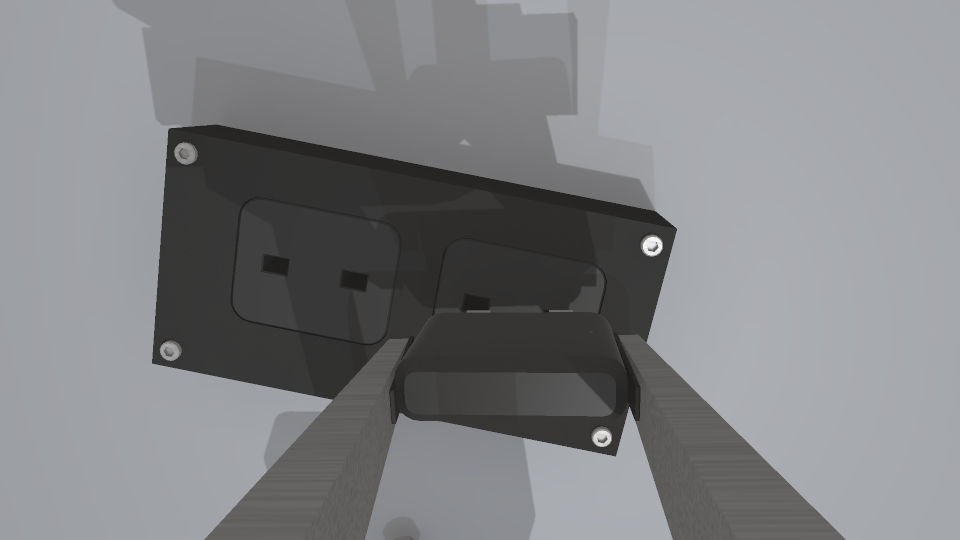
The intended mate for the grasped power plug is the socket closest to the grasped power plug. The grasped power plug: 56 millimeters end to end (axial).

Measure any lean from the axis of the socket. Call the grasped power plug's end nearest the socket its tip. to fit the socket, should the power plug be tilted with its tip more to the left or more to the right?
left
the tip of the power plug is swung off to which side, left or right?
right
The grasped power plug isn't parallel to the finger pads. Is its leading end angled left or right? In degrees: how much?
3° right
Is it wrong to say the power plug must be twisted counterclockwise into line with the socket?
Yes
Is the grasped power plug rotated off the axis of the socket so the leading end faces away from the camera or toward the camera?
Away
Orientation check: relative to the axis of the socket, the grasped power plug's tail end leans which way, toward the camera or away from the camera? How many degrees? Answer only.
3° toward
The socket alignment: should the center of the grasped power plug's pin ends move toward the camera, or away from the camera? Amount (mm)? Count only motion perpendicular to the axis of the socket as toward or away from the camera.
0.2 mm toward
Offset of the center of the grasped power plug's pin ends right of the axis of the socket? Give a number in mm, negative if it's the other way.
1.1
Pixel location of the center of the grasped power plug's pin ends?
[519, 316]
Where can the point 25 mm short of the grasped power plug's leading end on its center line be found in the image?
[515, 344]
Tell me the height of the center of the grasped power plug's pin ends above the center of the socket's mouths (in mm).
2.6
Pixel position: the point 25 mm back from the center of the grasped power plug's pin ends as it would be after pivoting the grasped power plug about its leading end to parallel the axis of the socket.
[519, 350]
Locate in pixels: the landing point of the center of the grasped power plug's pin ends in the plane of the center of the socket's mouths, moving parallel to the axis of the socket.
[519, 313]
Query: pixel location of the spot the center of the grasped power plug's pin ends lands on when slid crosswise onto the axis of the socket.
[515, 316]
